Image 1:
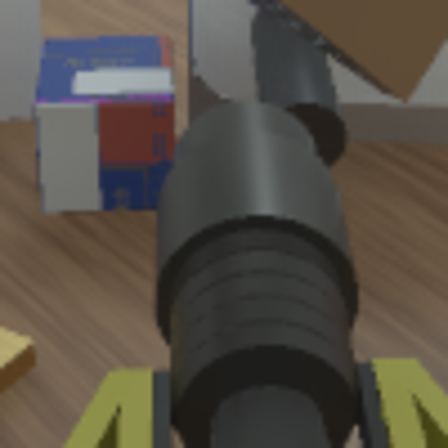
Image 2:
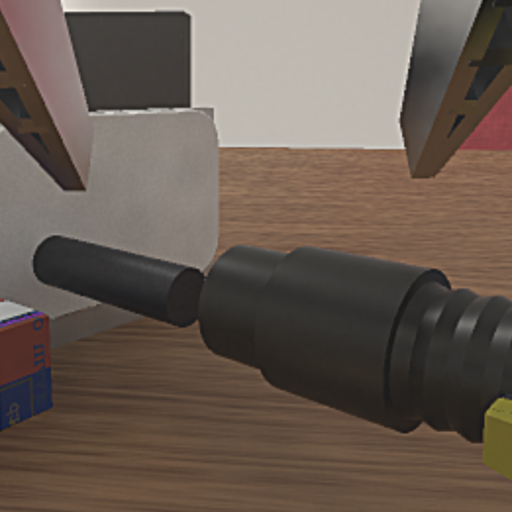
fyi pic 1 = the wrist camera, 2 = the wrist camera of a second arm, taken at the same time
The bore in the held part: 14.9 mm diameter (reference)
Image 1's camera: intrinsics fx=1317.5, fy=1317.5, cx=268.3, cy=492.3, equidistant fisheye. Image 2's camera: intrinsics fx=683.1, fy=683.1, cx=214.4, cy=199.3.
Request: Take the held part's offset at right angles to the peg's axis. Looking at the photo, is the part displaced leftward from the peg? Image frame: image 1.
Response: Yes
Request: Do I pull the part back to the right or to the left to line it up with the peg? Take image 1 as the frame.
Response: right
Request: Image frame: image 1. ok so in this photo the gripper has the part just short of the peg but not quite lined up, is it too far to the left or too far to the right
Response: too far to the left
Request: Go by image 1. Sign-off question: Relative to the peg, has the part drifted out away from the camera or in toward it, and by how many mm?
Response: In toward the camera, 8.7 mm
